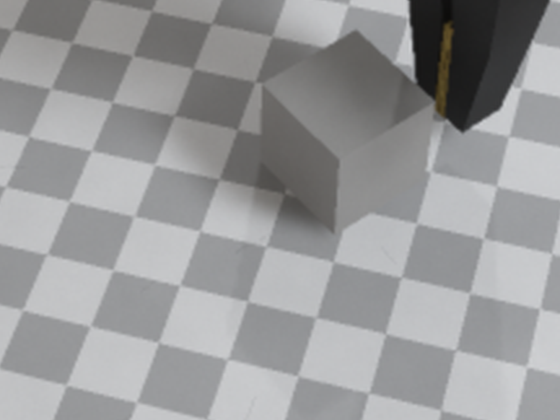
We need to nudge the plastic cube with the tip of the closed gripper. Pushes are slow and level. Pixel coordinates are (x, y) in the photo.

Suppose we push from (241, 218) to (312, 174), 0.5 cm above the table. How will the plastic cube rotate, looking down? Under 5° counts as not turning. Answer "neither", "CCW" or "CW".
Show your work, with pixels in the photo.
In the photo, it goes mostly right.
The center of mass is at (345, 132). Projected to the push's height, it's at (343, 157).
The push's line passes through the center of mass.
Pushing right, through the center of mass, slides it with almost no turn.
Answer: neither
